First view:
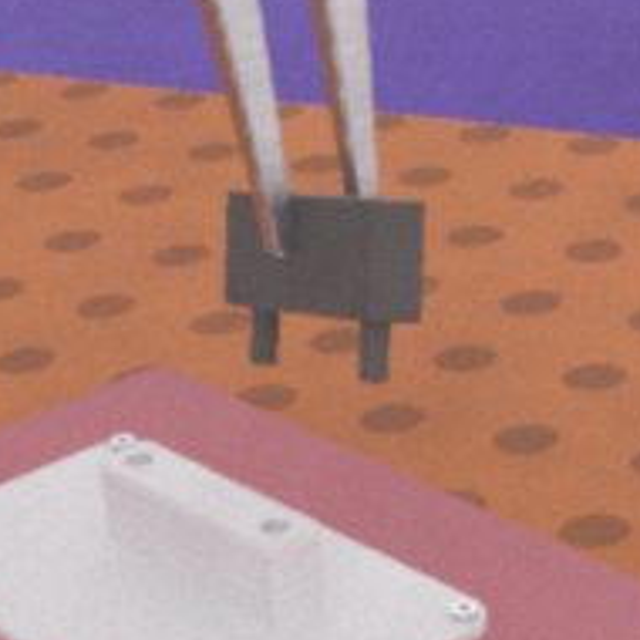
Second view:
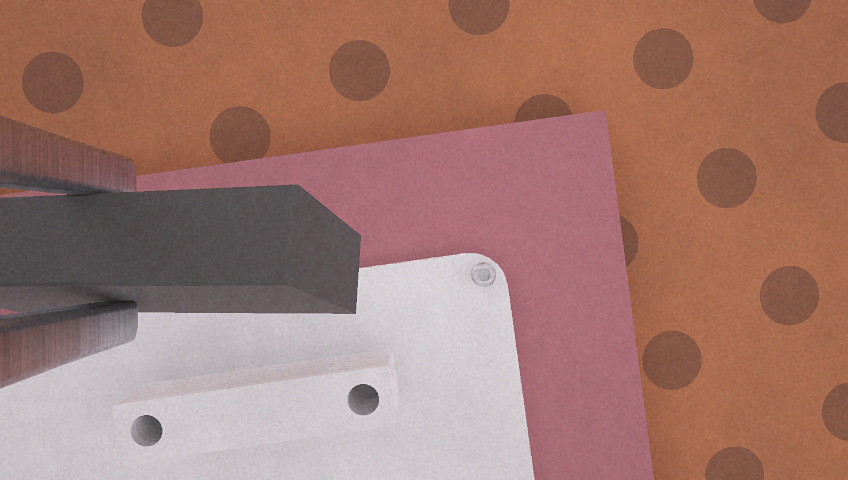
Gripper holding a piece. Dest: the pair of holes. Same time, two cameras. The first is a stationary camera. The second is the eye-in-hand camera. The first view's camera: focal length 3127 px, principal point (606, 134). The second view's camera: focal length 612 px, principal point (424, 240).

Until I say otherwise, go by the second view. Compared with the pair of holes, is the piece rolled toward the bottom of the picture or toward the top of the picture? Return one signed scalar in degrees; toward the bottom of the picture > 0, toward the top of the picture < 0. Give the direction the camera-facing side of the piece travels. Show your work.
Across its leading end, its midline runs from (219, 305) to (223, 273)
Matched to the pair of holes, that would run from (221, 305) to (221, 273)
So it's rolled about 8° toward the bottom of the picture
Answer: 8

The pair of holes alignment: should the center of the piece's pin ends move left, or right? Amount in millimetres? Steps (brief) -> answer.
Leading end at (221, 289), pair of holes at (254, 415)
Gap along the axis ≈ 16.6 mm
Pushed straight in, it lands at (246, 280)
Its miss has a component of 7.0 px left
Scale that way ≈ 4.77 px/mm
Offset = 7.0 / 4.77 = 1.5 mm
Answer: right, 1.5 mm

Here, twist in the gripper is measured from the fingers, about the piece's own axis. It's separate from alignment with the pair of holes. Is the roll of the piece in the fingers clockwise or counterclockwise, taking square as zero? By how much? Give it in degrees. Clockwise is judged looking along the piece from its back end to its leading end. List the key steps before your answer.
Across its leading end, its midline runs from (219, 305) to (223, 273)
Square in the fingers, that would run from (219, 305) to (223, 273)
So it's rolled about 0°
Answer: 0°

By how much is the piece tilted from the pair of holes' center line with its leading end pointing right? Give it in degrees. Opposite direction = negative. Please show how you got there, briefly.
Leading end at (221, 289)
30 mm back along its center line: (103, 250)
If it were straight, that would be at (149, 314)
The difference has a component of 52.3 px left
At about 7.45 px/mm, that's 52.3 / 7.45 = 7.0 mm
Its back end leans asin(7.0 / 30) = 13° that way, so its leading end points right
Answer: 13

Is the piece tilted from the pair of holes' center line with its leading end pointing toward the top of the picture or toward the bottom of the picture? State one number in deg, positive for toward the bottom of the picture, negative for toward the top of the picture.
16

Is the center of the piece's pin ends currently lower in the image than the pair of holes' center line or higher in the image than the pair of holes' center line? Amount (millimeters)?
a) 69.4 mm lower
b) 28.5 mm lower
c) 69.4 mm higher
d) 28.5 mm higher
d

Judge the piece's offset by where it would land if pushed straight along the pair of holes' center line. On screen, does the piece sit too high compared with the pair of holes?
Yes
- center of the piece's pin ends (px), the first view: (316, 373)
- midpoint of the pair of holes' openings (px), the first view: (205, 492)
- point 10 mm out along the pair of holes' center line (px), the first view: (200, 447)
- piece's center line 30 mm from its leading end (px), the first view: (321, 226)
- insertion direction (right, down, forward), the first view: [0.07, 0.94, 0.35]
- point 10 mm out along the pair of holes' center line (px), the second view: (241, 431)
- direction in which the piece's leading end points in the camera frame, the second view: [0.22, 0.25, 0.94]
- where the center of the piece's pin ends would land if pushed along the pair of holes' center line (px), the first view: (324, 446)

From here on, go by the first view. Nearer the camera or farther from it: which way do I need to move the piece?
Nearer the camera.

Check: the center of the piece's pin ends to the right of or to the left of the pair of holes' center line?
right

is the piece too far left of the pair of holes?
no
